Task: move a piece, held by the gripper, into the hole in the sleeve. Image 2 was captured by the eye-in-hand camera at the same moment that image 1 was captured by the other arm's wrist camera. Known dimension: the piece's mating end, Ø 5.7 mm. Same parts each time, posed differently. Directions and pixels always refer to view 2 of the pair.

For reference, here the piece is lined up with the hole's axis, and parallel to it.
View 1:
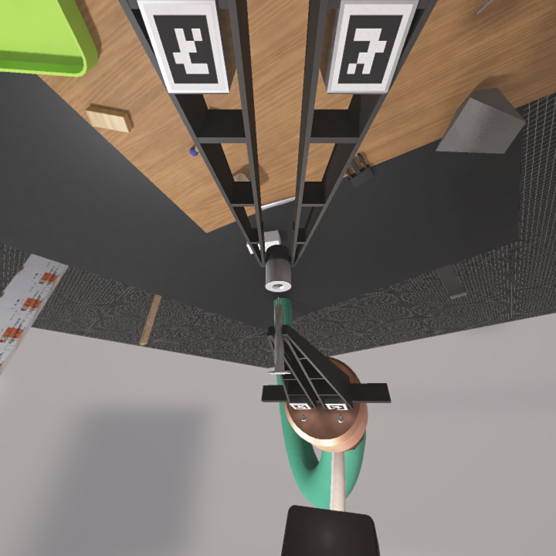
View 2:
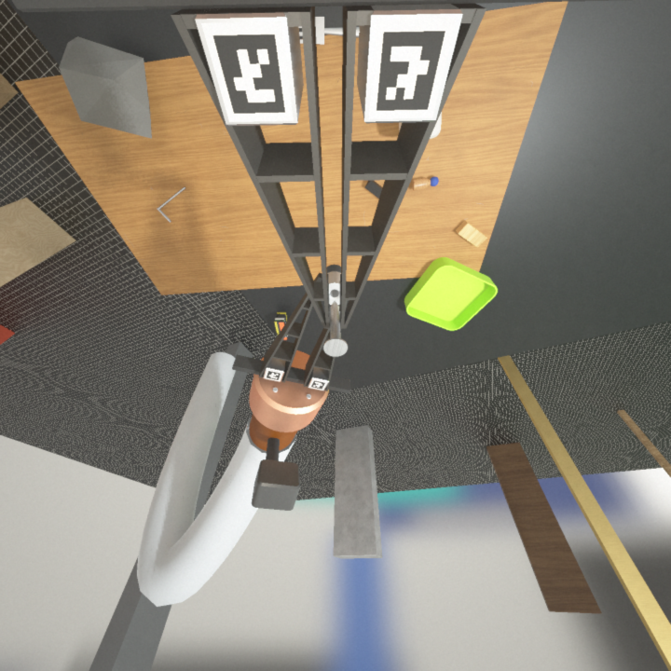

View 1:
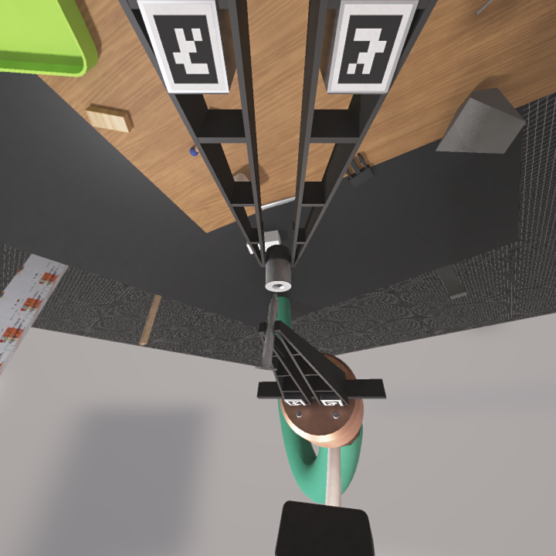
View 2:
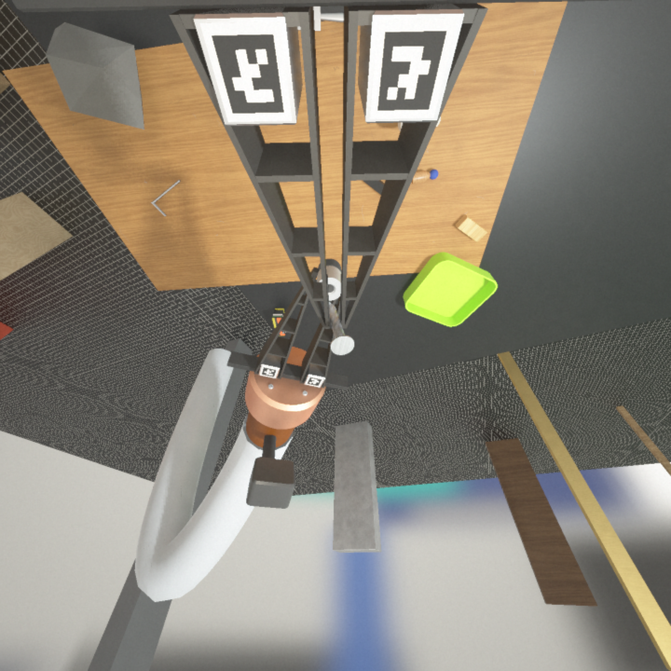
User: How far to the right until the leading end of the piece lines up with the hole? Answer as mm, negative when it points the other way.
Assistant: +0.1

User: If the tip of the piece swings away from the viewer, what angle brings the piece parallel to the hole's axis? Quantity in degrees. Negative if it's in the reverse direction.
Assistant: -4

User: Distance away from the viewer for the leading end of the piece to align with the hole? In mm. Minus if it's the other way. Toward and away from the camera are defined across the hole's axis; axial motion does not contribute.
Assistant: -6.0

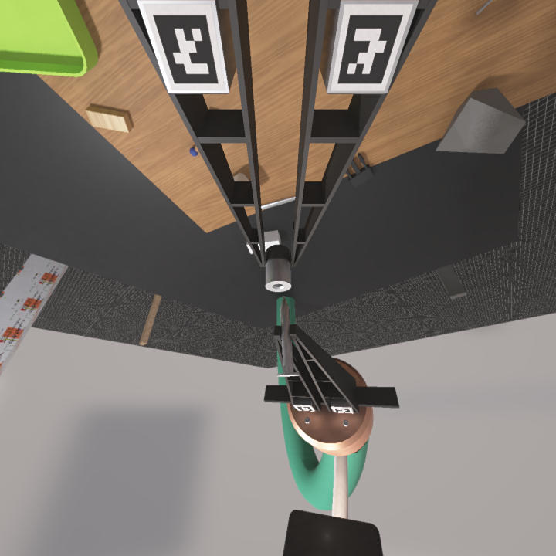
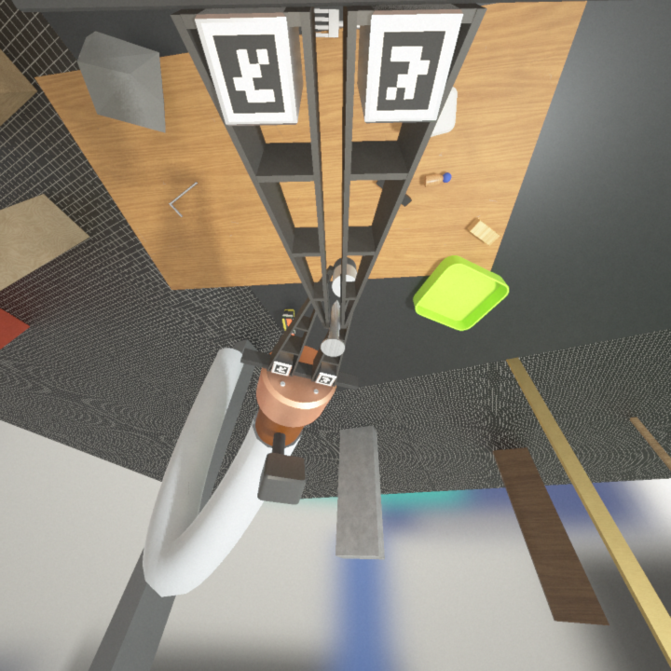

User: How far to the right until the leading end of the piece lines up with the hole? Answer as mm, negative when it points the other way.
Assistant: +5.5

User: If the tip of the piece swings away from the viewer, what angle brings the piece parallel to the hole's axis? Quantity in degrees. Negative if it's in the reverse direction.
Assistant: 0

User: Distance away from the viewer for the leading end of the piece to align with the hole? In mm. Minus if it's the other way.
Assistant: -5.0
